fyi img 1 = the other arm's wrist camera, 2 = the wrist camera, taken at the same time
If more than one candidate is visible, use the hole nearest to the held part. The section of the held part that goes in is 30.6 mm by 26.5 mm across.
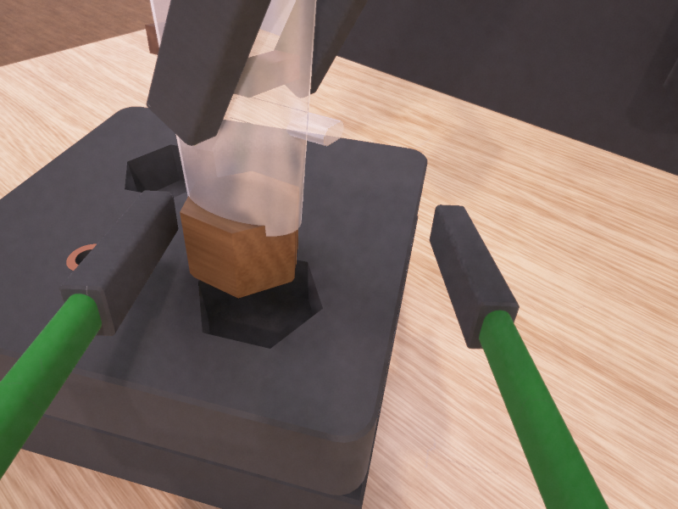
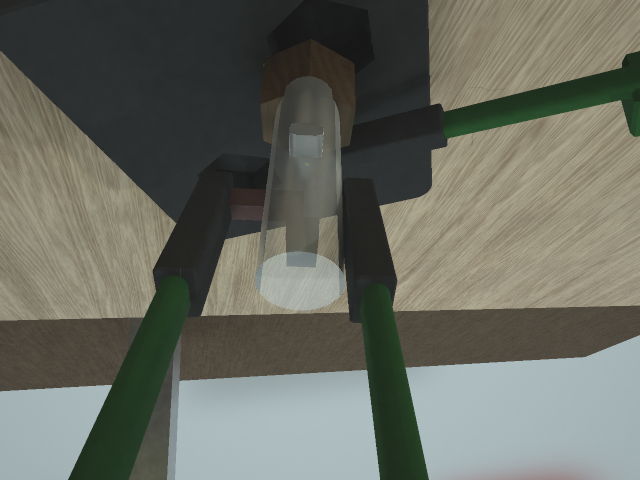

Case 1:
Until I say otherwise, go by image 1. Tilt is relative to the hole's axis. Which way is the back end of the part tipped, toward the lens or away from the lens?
Away from the lens
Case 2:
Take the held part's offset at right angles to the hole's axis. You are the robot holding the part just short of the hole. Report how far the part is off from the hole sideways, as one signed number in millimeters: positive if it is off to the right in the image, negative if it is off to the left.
-1.8 mm
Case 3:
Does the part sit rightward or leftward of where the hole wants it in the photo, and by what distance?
Leftward, 1.8 mm
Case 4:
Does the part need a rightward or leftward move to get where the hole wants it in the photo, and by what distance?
Rightward, 1.8 mm
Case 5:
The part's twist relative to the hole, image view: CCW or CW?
CW
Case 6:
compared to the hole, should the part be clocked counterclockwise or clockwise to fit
counterclockwise
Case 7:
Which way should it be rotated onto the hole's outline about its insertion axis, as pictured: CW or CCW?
CCW
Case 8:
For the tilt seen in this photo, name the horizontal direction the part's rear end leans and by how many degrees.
Right, 4°
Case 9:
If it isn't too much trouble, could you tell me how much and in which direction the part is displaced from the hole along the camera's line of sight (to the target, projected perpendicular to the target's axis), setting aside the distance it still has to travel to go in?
7.6 mm away from the camera
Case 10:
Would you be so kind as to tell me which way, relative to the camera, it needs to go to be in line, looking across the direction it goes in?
Toward the camera
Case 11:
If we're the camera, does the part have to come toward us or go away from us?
toward us
